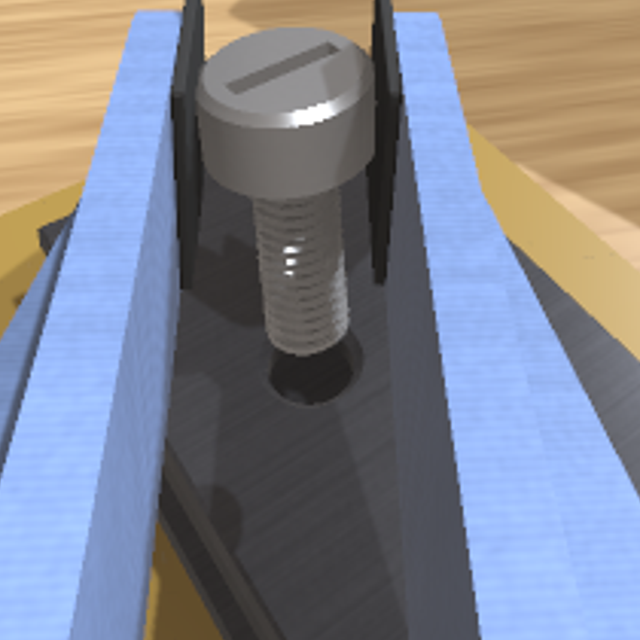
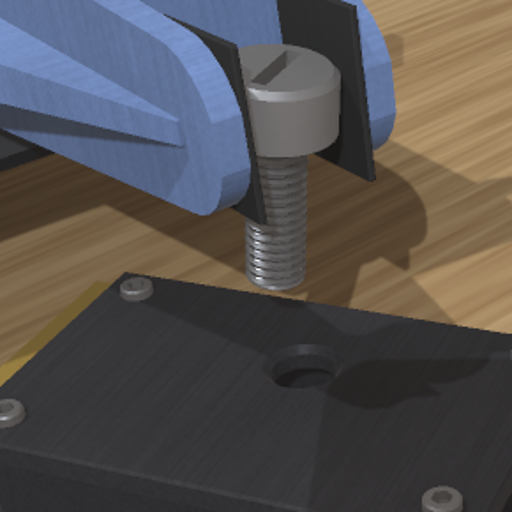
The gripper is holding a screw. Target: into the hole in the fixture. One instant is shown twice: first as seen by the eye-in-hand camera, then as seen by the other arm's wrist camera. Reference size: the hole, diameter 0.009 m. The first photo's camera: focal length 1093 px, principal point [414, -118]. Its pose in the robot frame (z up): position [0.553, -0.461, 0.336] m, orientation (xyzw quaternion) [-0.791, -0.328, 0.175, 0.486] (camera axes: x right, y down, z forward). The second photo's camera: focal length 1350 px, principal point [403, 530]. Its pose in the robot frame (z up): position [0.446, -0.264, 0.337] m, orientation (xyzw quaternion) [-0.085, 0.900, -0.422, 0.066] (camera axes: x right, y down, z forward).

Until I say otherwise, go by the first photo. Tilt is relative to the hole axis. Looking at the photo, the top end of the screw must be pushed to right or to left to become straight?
right
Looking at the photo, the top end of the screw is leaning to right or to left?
left
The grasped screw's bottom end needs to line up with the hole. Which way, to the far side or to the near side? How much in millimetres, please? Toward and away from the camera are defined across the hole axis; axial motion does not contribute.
5.1 mm to the far side
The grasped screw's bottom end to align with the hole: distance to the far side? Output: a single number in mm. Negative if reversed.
5.1
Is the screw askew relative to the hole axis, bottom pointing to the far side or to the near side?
near side
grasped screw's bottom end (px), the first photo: [307, 324]
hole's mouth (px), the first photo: [310, 360]
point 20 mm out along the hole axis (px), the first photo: [310, 216]
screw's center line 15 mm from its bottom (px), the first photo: [295, 195]
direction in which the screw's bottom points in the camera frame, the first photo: [0.03, 0.92, 0.38]
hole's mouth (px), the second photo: [302, 365]
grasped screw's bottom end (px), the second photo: [275, 275]
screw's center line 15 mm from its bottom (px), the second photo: [275, 170]
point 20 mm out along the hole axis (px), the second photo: [287, 229]
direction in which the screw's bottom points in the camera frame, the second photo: [-0.07, 0.74, 0.67]
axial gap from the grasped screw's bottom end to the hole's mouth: 11.3 mm
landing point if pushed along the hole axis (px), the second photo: [284, 349]
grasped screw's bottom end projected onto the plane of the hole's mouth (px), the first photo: [308, 403]
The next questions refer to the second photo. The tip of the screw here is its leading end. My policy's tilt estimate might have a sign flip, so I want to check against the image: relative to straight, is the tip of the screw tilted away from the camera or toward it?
The tip is tilted away from the camera.
